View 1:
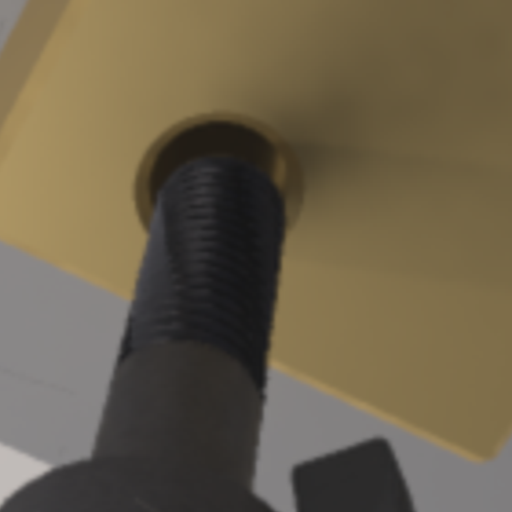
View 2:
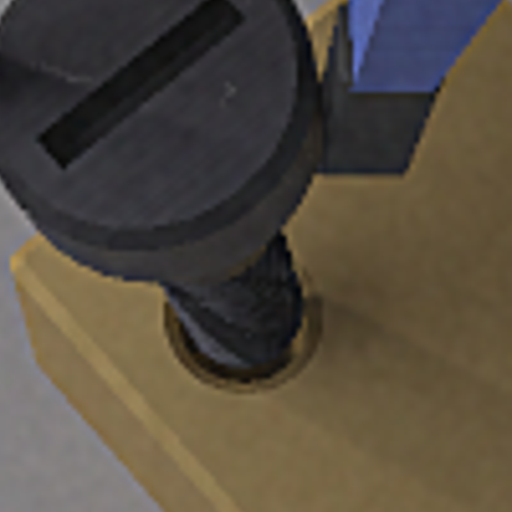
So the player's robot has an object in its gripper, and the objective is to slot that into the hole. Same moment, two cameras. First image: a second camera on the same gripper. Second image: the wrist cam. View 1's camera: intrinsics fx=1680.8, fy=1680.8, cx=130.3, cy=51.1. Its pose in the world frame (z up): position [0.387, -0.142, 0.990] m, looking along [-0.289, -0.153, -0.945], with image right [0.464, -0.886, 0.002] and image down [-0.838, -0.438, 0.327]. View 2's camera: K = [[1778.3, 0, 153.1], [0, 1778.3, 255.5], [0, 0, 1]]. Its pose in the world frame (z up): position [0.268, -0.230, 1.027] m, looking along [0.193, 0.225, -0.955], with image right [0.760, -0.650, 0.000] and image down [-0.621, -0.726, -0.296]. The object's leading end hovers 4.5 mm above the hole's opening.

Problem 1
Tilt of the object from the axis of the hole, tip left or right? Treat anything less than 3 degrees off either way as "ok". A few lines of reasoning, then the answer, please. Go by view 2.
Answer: Tip at x=245, y=310
50 mm back along its center line: x=191, y=190
If it were straight, that would be at x=269, y=181
The difference has a component of 74.8 px left
At about 9.65 px/mm, that's 74.8 / 9.65 = 7.8 mm
Its back end leans asin(7.8 / 50) = 9° that way, so its tip points right
So: right
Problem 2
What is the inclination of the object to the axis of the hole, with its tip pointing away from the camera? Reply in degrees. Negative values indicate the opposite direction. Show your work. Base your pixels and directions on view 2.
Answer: Tip at x=245, y=310
50 mm back along its center line: x=191, y=190
If it were straight, that would be at x=269, y=181
The difference has a component of 21.3 px toward the camera
At about 9.1 px/mm, that's 21.3 / 9.1 = 2.3 mm
Its back end leans asin(2.3 / 50) = 3° that way, so its tip points away from the camera
So: 3
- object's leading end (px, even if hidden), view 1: x=222, y=209
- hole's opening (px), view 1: x=219, y=191
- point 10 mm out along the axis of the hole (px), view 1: x=223, y=225
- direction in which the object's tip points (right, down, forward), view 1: [0.14, -0.39, 0.91]
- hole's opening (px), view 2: x=243, y=315
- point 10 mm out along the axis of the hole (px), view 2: x=247, y=295
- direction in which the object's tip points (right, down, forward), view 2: [0.16, 0.28, 0.95]
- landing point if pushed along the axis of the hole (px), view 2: x=243, y=319
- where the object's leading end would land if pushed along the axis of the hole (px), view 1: x=220, y=194
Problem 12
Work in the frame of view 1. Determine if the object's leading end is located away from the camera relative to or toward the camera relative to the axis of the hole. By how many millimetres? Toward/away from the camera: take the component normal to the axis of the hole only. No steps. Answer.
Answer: 0.4 mm away
